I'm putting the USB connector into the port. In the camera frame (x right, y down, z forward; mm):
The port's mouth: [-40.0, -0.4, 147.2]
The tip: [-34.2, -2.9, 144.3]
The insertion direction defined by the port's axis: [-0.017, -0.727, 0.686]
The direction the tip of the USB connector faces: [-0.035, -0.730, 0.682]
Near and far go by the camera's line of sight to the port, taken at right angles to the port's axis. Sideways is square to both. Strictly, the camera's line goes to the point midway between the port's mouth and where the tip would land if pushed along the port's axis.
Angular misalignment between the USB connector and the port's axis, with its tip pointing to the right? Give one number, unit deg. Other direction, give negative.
-1
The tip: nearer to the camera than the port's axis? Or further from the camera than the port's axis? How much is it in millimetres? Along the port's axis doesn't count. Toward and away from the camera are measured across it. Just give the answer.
nearer, 5 mm
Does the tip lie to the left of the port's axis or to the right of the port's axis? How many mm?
right, 4 mm
